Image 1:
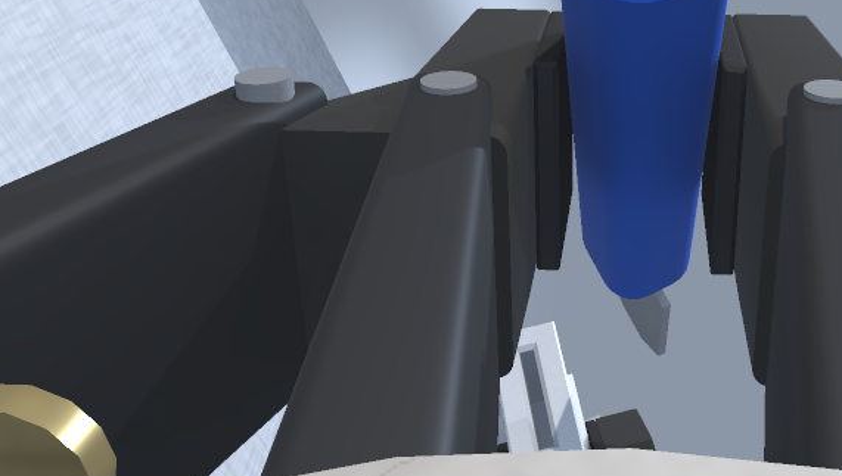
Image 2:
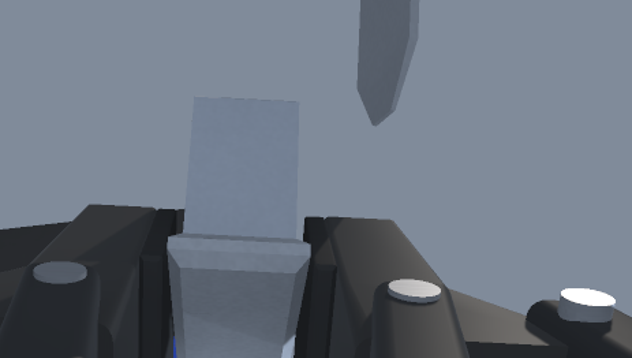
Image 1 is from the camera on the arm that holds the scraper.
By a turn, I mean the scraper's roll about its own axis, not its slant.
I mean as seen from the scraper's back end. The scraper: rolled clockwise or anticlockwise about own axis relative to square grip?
anticlockwise
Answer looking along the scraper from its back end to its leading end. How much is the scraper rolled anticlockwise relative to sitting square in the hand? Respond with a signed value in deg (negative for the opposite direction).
29
